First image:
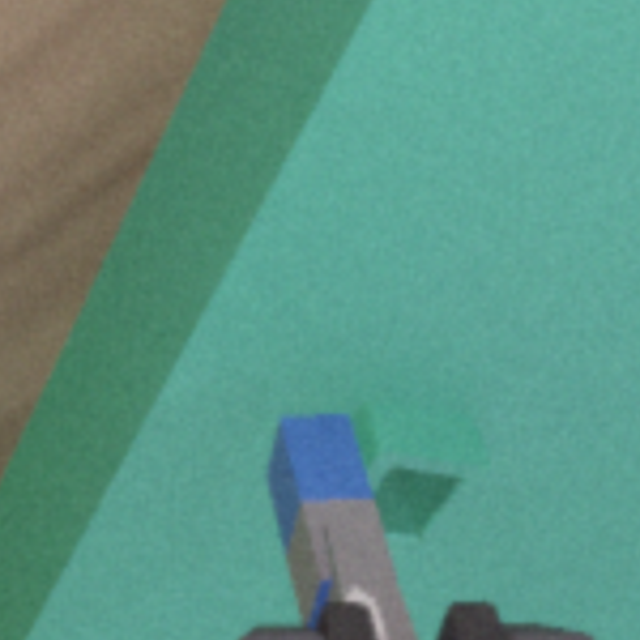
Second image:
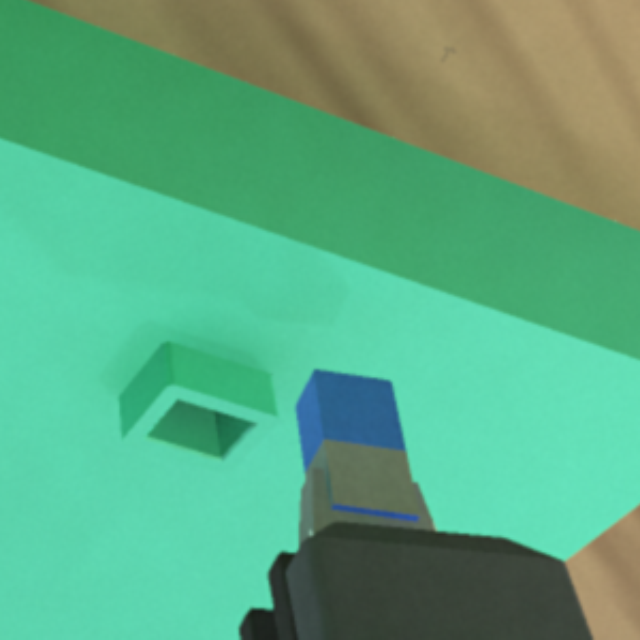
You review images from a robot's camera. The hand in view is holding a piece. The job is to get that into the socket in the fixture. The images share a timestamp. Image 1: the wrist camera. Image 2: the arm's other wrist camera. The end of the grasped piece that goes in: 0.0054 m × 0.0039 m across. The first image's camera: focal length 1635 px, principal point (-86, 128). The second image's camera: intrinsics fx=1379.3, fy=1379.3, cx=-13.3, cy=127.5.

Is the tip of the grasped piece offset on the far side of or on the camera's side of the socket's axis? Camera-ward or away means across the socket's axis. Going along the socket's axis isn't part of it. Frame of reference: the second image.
Camera's side

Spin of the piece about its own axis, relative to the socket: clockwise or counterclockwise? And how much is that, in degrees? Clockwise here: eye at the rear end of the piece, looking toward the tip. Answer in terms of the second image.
14.5° counterclockwise

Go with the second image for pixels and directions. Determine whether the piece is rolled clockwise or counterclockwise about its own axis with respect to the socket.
Counterclockwise

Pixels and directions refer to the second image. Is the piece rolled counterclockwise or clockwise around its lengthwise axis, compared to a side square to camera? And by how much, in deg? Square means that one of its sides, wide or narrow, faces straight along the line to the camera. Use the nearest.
25.0° clockwise

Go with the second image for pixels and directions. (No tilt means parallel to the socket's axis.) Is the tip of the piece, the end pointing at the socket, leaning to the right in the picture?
Yes

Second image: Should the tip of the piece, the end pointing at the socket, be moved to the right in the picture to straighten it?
No
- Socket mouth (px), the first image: (405, 504)
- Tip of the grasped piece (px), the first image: (305, 442)
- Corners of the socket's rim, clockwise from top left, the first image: (392, 468), (464, 479), (418, 539), (349, 529)
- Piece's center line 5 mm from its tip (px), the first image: (325, 517)
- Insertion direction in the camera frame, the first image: [-0.02, -0.65, 0.76]
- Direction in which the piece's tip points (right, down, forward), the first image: [-0.05, -0.68, 0.73]
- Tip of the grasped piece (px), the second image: (342, 391)
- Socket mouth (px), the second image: (199, 431)
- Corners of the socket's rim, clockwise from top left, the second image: (177, 400), (254, 424), (221, 460), (145, 438)
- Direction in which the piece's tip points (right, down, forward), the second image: [0.05, -0.66, 0.75]
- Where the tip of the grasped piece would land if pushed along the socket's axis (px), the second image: (339, 376)
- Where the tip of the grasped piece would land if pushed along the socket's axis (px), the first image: (301, 426)
